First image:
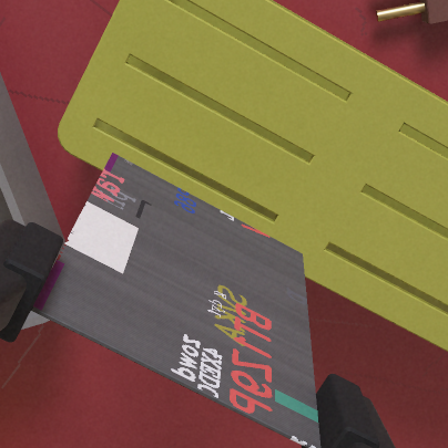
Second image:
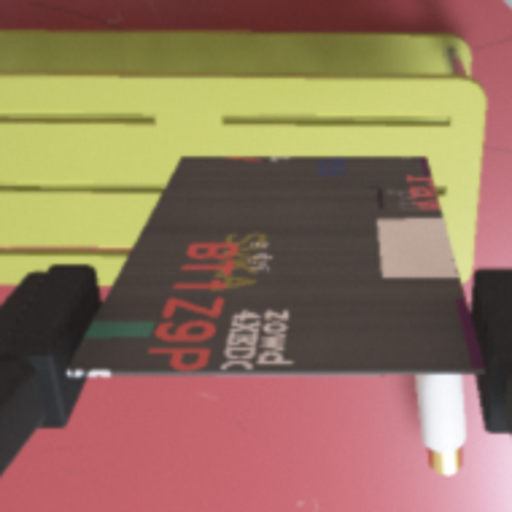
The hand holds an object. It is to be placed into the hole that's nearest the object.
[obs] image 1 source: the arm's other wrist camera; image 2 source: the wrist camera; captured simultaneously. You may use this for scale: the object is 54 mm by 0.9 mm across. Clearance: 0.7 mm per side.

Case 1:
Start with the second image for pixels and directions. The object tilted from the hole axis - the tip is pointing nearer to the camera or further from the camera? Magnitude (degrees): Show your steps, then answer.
If it were straight, the object would be seen about 25° from end-on
It's seen about 19° from end-on
Its back end leans 25 - 19 = 6° nearer to the camera, so its tip points further from the camera
Answer: Further, 6°
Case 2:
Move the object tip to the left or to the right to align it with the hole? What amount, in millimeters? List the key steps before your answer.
Tip at (304, 157), hole at (335, 120)
Gap along the axis ≈ 22.2 mm
Pushed straight in, it lands at (310, 119)
Its miss has a component of 25.5 px to the left
Scale that way ≈ 4.12 px/mm
Offset = 25.5 / 4.12 = 6.2 mm
Answer: Right, 6.2 mm
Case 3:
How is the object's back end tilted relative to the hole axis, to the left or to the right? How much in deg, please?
Right, 1°
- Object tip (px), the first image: (208, 205)
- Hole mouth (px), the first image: (187, 172)
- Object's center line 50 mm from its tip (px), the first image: (194, 290)
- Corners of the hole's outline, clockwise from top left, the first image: (98, 119), (277, 215), (273, 222), (94, 127)
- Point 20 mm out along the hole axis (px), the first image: (186, 191)
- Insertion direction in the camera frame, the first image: [0.00, -0.37, 0.93]
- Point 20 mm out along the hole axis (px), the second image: (332, 154)
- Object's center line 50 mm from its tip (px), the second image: (291, 254)
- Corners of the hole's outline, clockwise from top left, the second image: (221, 115), (449, 116), (449, 125), (222, 123)
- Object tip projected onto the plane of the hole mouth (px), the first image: (207, 183)
